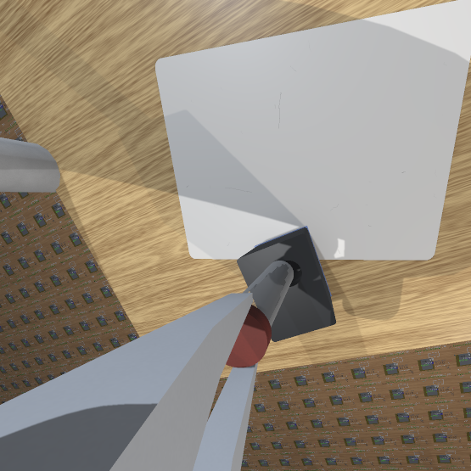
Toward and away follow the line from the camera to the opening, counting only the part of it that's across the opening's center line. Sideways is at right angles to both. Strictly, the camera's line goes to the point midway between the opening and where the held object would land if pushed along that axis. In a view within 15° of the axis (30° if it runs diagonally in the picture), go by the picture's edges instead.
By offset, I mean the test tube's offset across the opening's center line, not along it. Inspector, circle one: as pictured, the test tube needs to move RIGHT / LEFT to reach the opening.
Right
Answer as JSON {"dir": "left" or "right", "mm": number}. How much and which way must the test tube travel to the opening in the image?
{"dir": "right", "mm": 7.2}
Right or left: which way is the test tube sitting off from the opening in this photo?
left
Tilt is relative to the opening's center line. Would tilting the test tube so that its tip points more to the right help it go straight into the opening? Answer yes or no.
no
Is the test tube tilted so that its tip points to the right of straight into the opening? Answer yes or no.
yes
